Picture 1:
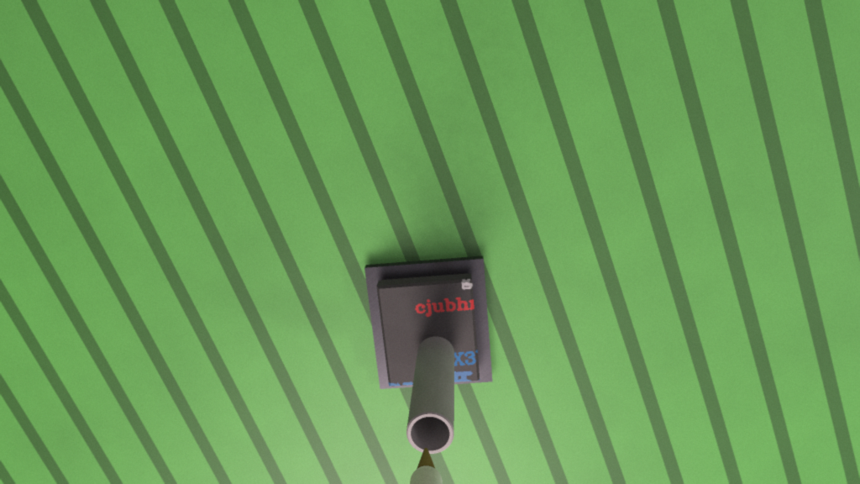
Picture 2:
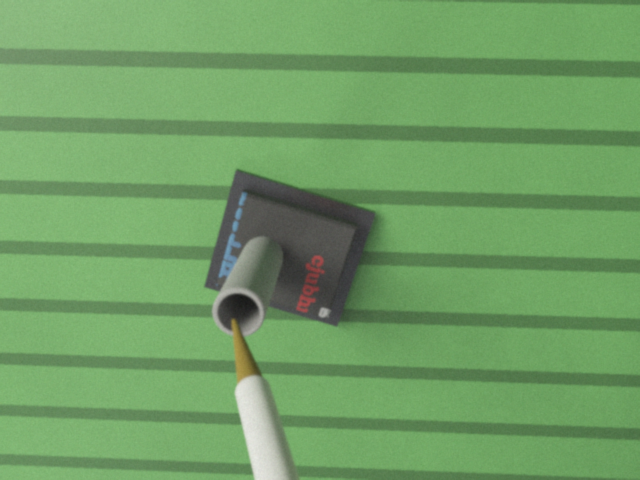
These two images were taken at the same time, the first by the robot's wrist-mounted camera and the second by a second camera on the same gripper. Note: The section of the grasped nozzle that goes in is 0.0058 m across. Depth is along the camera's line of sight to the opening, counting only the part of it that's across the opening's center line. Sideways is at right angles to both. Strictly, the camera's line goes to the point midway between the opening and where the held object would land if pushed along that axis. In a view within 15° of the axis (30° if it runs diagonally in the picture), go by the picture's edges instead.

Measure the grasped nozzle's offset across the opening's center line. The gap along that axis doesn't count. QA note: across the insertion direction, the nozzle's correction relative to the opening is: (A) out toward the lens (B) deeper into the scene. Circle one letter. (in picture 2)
B
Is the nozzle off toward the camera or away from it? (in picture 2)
toward
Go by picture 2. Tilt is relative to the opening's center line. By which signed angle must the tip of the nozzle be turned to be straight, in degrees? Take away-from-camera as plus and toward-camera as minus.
+2°
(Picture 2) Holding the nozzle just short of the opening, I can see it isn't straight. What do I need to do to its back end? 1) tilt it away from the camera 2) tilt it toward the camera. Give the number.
2
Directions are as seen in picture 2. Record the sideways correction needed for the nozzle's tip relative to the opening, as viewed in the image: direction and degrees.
Right, 20°
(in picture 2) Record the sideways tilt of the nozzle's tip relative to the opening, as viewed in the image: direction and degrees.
Left, 20°
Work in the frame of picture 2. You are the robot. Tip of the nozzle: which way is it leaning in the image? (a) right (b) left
b
